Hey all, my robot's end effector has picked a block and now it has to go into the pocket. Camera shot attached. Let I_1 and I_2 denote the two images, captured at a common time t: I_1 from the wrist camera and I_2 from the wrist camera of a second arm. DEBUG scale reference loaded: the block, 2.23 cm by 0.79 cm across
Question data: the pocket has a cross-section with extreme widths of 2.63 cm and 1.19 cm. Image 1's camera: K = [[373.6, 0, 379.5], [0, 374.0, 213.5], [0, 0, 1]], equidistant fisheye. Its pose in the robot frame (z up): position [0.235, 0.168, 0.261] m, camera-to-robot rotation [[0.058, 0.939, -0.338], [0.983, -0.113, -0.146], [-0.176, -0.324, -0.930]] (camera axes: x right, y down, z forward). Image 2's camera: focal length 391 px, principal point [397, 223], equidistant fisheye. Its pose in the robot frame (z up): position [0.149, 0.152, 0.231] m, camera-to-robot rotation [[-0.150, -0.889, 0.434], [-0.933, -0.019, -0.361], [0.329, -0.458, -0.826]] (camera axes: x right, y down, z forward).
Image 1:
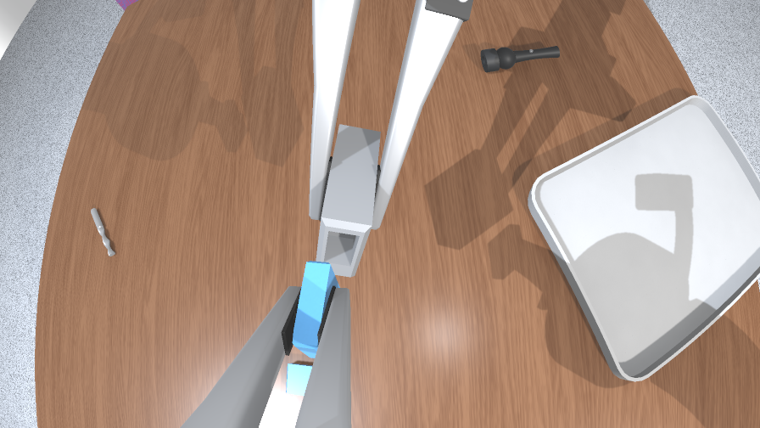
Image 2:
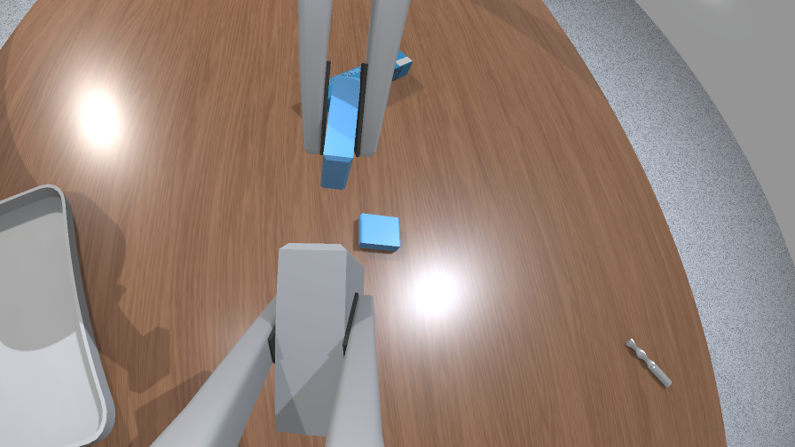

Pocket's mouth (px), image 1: [340, 250]
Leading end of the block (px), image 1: [325, 273]
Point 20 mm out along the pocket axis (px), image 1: [334, 295]
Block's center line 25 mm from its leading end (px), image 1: [313, 345]
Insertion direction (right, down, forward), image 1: [0.06, -0.82, 0.57]
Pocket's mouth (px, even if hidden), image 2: [326, 251]
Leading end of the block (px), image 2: [334, 176]
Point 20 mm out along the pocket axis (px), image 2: [329, 191]
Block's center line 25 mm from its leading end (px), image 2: [343, 103]
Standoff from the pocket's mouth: 19.4 mm
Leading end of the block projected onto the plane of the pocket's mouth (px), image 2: [331, 243]
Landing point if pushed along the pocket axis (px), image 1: [332, 226]
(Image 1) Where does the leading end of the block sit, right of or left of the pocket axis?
Left
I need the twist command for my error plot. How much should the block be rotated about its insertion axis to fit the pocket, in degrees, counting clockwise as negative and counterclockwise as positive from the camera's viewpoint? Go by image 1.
-14°
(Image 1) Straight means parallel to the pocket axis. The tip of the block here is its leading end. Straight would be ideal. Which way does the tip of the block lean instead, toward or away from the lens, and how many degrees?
Toward the lens, 4°
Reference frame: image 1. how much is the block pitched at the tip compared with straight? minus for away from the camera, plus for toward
+4°
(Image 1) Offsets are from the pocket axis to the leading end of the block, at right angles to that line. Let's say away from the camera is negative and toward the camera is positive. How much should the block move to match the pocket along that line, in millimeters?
-17.0 mm
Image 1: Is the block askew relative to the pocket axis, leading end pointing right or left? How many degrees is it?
Right, 1°
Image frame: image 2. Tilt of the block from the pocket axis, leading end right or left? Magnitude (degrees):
Left, 2°
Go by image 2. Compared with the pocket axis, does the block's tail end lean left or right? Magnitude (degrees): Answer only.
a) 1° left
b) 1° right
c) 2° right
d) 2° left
c
